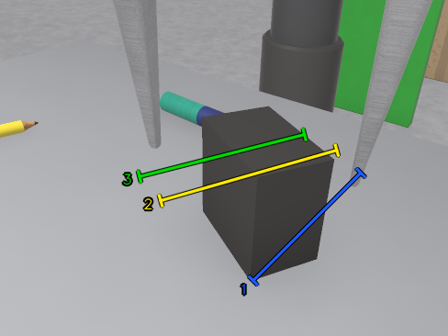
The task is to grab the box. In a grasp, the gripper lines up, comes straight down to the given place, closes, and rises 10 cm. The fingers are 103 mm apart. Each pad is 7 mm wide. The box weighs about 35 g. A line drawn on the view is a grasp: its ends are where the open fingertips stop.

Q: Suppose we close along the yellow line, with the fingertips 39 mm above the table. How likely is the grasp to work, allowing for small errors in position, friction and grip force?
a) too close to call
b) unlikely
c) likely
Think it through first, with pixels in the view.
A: Open fingertips: (160, 200) and (336, 150)
Way in: clear.
The fingers overlap it by 20 mm from their tips.
Width at the pads: 38 mm
Once gripped, the pads press on it about 5° from head-on.
Weight: about 35 g
Center of mass: (259, 188), 1 mm horizontally from the middle of where it's gripped
The pads can hold that.
Answer: c
